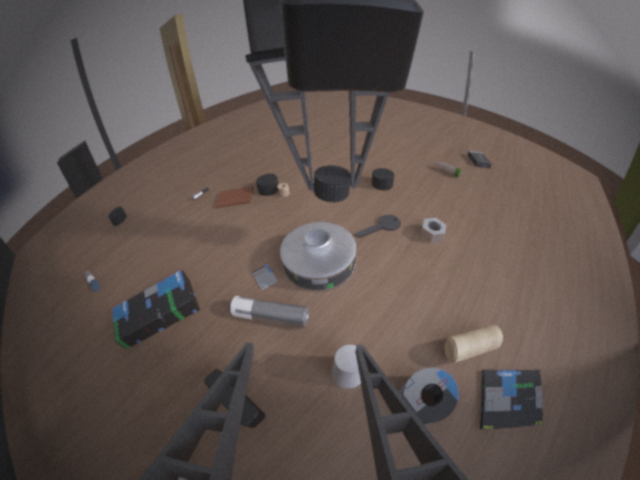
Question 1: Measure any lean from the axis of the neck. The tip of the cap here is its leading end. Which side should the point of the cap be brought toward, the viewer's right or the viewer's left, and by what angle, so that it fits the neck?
The viewer's right, 6°
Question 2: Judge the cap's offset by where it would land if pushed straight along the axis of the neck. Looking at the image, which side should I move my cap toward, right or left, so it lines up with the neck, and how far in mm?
Left, 16.0 mm
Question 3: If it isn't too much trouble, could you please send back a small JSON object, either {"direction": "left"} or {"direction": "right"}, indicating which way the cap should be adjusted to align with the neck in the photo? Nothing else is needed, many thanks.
{"direction": "left"}
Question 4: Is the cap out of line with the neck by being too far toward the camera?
No
